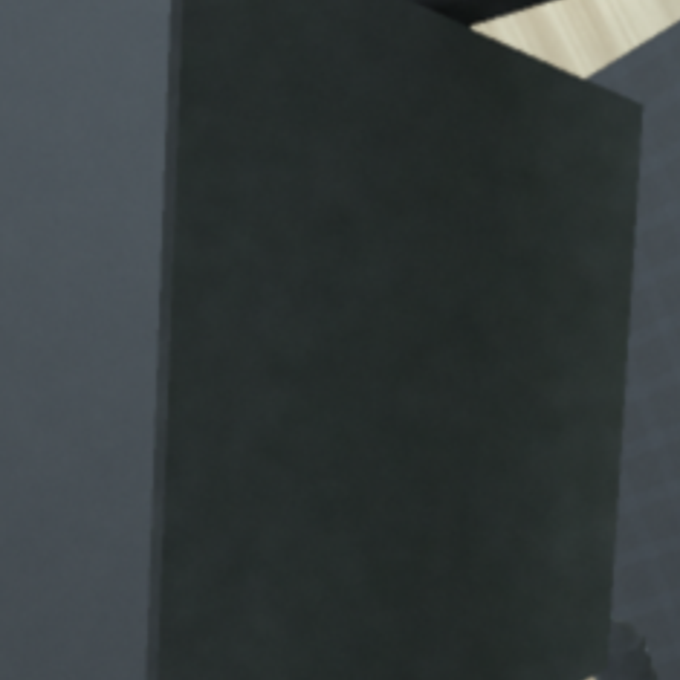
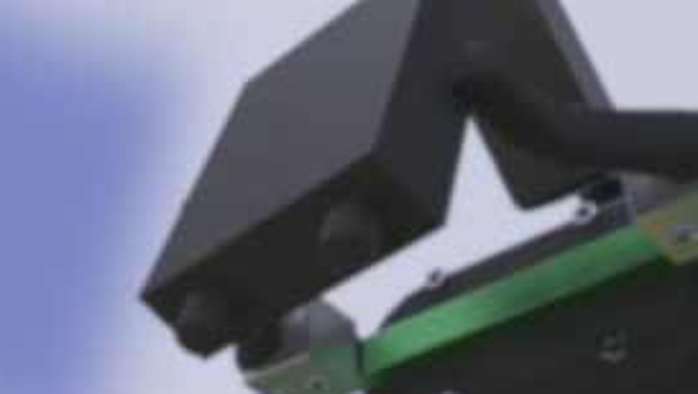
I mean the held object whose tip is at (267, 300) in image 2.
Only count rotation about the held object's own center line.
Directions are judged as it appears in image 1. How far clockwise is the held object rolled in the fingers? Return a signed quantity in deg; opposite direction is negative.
5
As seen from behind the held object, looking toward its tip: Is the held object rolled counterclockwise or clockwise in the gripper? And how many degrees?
Clockwise, 5°
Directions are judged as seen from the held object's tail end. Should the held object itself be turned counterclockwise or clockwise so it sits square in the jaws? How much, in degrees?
Counterclockwise, 5°
